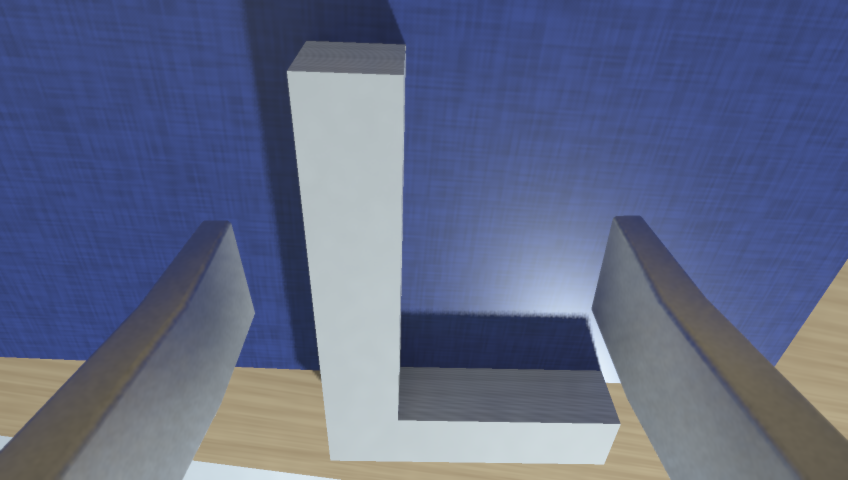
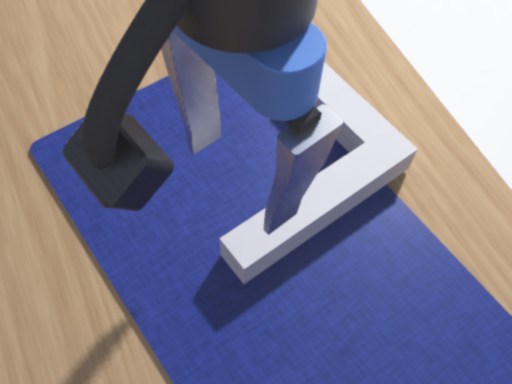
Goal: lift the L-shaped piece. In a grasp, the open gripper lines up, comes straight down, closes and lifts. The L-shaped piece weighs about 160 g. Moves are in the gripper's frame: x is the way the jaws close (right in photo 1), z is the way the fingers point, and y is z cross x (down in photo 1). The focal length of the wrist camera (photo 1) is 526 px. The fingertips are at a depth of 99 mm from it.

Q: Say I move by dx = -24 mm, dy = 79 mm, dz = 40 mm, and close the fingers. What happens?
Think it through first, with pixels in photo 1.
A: Open fingertips: (254, 379) and (453, 377)
Their height above the table: 32 mm
Way in: clear.
Between the pads: nothing. They close 6 mm short of it.
Answer: The fingers miss it, and close on air.

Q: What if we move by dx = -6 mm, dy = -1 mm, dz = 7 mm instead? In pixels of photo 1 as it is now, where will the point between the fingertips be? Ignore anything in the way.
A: (393, 242)

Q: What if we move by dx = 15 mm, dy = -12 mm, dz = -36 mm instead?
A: (550, 376)

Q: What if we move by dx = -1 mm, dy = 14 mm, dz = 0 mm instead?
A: (418, 323)

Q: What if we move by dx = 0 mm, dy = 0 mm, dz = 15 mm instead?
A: (422, 224)

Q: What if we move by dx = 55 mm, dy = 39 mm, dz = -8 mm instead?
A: (676, 428)

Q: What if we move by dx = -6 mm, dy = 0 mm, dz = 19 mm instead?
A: (392, 216)

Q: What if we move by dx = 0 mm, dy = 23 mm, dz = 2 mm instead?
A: (423, 344)

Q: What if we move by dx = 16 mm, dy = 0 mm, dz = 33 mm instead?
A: (487, 182)
